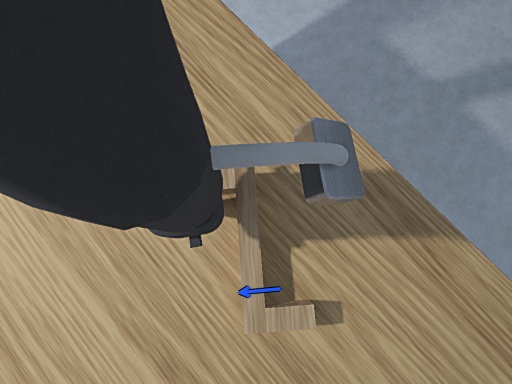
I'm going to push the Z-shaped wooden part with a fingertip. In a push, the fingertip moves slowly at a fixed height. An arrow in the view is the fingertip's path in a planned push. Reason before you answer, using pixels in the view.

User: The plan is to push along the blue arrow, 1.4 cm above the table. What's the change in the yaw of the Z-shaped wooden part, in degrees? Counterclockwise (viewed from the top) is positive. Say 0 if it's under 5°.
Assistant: Center of mass: (249, 245)
Path: (279, 288) to (240, 292)
Looking along the push, its line passes 4.7 cm left of the center of mass.
Pushing on the left turns it clockwise.
Answer: -16
